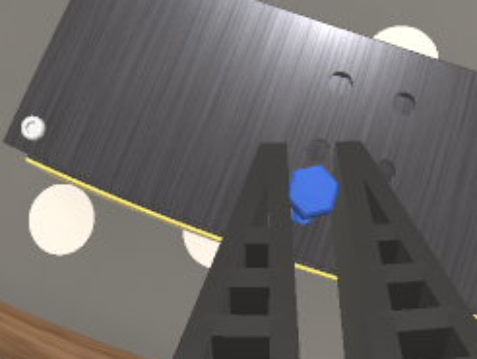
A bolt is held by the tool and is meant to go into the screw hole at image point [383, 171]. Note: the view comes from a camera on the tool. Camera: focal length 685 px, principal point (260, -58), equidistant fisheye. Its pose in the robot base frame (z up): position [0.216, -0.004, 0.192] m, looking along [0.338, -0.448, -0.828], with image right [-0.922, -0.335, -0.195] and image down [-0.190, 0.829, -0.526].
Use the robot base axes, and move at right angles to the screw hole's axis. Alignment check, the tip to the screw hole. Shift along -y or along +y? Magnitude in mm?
13 mm -y
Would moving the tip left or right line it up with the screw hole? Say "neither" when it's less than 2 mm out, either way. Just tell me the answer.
right
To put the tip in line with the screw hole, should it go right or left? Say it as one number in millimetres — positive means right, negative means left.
17
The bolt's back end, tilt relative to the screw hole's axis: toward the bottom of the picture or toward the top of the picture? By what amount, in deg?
1.2° up
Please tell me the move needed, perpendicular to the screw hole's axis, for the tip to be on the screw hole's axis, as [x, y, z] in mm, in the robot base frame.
[-13.0, -13.4, -3.1]
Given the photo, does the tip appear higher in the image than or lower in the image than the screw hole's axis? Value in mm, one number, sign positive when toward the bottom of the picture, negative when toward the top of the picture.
8
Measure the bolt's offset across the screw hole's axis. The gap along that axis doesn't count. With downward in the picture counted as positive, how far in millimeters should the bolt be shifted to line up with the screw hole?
-8 mm
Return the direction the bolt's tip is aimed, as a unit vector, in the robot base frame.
[0.20, 0.01, -0.98]
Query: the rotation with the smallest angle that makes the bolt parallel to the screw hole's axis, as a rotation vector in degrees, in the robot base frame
[-1, -2, 0]
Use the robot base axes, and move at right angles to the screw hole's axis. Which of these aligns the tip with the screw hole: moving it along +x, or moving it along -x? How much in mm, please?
13 mm -x
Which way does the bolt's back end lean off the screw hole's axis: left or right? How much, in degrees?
1.4° left
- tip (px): (302, 212)
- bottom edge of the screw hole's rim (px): (384, 183)
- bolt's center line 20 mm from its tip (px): (308, 199)
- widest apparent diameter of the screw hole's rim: 25 px
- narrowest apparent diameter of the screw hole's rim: 24 px
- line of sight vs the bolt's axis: 7.3°
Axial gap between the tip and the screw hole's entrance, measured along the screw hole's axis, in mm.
Can't tell exactly when looking along the axis: roughly 0 to 7 mm. A side view would settle it.
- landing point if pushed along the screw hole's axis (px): (301, 212)
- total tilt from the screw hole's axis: 1.9°
